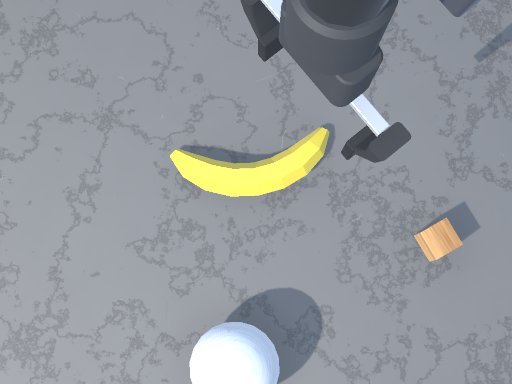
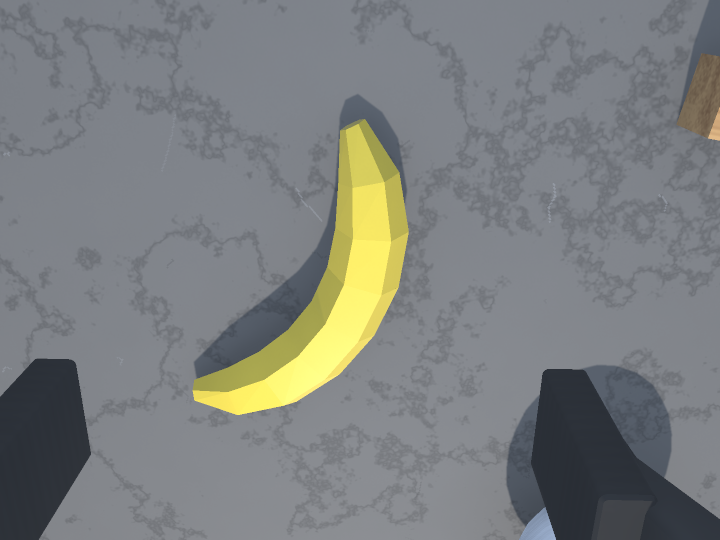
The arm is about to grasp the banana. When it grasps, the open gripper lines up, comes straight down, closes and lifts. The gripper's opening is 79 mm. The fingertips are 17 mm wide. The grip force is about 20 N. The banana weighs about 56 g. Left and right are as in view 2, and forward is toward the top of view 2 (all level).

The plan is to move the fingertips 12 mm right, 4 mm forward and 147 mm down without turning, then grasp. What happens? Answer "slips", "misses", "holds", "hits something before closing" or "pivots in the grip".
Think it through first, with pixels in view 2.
Open fingertips: (268, 176) and (481, 179)
Their height above the table: 5 mm
Way in: clear.
The fingers overlap it by 17 mm from their tips.
Width at the pads: 24 mm
Once gripped, the pads press on it about 5° from head-on.
Weight: about 56 g
Center of mass: (325, 307), 54 mm horizontally from the middle of where it's gripped
The pads can hold that.
Answer: holds

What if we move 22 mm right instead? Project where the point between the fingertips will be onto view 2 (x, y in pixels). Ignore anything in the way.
(432, 414)

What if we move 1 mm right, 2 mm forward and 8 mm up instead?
(308, 431)

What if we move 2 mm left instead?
(298, 413)
